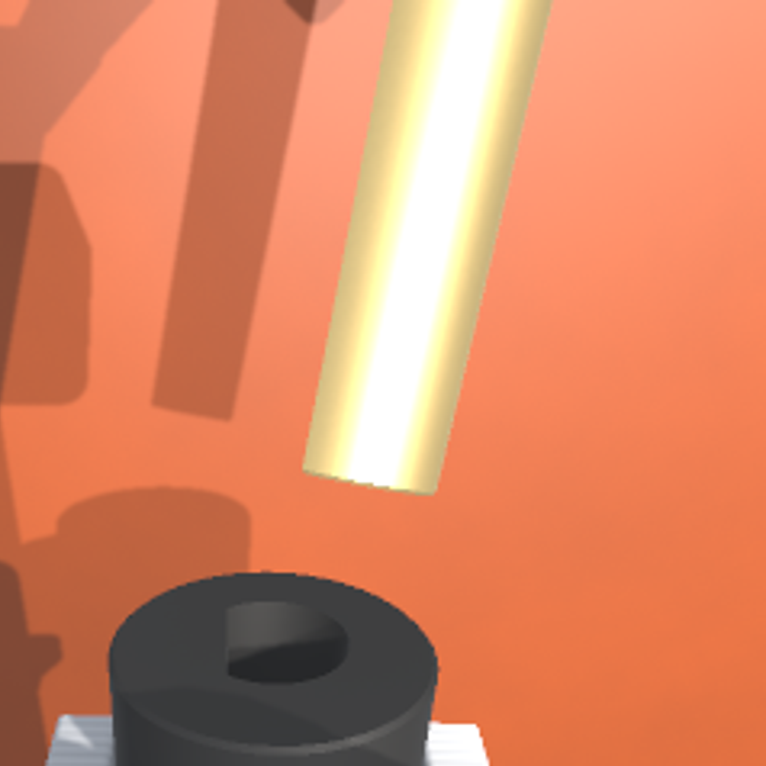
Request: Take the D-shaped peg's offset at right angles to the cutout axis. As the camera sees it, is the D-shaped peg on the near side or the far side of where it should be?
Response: the near side

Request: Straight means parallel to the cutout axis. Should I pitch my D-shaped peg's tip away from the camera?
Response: Yes.

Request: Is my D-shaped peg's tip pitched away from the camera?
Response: No.

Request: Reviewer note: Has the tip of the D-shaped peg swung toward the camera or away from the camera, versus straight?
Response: The tip has swung 20° toward the camera.

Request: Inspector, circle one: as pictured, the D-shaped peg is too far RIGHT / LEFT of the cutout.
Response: Right

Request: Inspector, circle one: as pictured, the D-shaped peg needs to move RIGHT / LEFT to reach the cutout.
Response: Left

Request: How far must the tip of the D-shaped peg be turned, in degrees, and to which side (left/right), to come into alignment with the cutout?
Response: 7 degrees, right

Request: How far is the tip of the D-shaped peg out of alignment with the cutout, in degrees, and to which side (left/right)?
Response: 7 degrees, left

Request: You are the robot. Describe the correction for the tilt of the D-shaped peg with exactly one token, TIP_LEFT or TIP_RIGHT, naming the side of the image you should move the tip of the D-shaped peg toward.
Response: TIP_RIGHT
